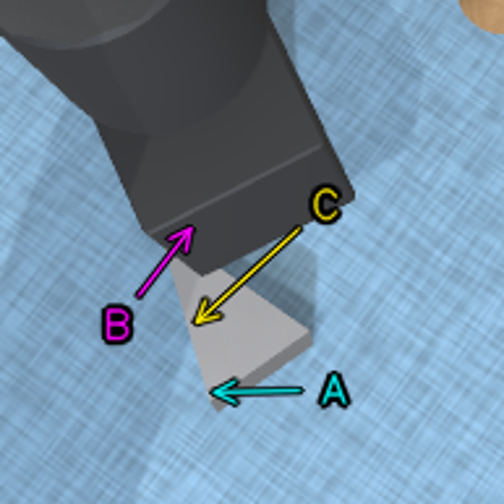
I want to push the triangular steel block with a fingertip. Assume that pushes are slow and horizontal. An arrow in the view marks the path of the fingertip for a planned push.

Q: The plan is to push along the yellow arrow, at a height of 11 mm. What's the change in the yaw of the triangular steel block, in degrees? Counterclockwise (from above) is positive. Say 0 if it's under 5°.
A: 50
